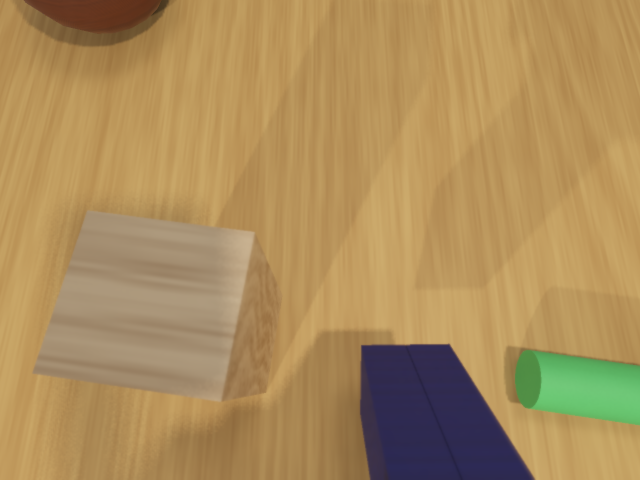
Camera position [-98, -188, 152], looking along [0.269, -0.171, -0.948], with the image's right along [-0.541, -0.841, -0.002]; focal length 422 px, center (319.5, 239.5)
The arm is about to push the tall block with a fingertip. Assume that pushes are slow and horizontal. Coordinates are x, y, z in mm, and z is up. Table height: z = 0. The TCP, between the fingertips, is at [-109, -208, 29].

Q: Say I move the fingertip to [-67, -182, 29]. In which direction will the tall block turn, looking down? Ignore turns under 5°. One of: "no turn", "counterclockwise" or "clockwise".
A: counterclockwise

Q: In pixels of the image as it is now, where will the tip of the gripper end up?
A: [248, 301]

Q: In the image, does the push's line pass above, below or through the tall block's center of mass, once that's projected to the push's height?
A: Above it

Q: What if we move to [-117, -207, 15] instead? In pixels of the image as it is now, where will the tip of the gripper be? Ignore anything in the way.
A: [406, 403]

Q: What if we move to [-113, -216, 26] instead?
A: [429, 373]

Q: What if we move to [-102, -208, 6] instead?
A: [378, 359]

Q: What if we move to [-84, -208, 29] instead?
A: [352, 301]
